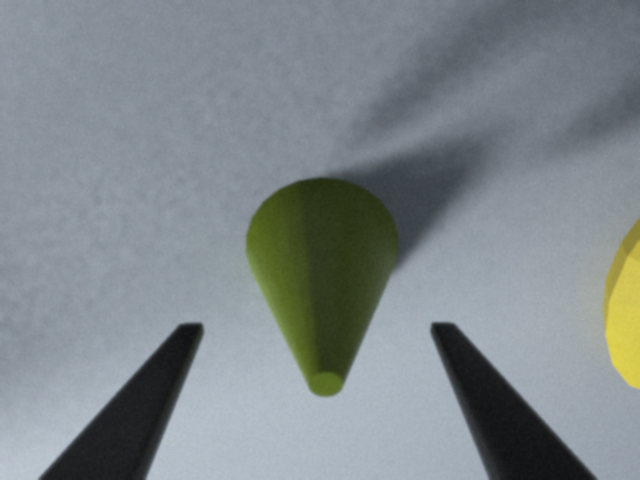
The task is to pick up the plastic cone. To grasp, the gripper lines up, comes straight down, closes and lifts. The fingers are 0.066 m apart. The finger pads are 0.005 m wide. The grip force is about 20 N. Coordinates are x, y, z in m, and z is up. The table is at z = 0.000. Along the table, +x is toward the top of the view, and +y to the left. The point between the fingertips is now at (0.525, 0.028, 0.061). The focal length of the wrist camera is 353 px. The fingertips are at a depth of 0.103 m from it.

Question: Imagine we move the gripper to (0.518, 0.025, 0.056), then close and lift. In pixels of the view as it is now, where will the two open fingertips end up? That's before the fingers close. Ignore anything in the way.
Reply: (222, 335) and (432, 335)

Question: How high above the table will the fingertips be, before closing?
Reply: 0.056 m

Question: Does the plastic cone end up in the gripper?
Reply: Yes.

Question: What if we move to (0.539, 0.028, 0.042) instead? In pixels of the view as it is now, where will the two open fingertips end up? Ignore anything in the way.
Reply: (215, 256) and (420, 256)

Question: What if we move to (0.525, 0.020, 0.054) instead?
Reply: (236, 313) and (450, 313)

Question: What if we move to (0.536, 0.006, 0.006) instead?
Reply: (290, 219) and (449, 218)

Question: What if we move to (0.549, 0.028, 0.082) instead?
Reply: (157, 308) and (475, 307)

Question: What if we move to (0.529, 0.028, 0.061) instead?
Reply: (202, 319) and (432, 318)

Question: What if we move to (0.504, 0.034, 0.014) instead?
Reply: (228, 294) and (379, 293)

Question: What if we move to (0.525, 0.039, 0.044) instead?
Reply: (184, 294) and (382, 293)

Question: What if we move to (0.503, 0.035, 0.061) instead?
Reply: (191, 383) and (397, 382)
